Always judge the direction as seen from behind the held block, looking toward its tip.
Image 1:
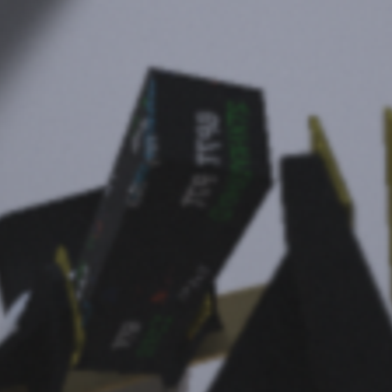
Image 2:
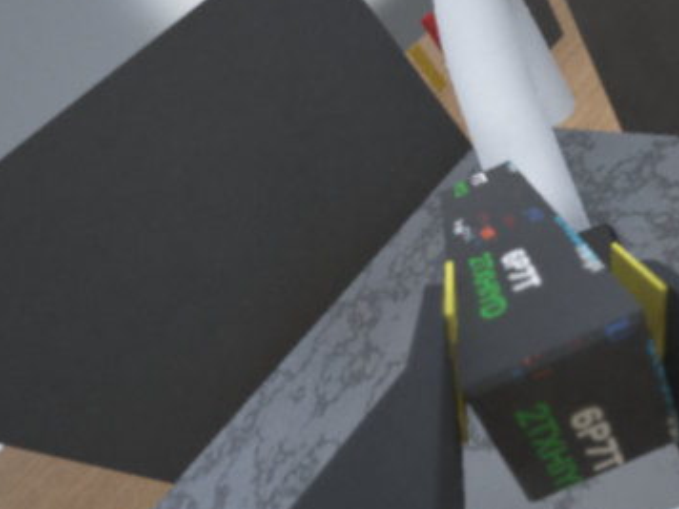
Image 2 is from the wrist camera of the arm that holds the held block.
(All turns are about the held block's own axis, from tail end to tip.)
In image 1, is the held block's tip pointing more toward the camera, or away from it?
toward
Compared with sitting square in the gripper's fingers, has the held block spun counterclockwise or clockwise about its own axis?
counterclockwise
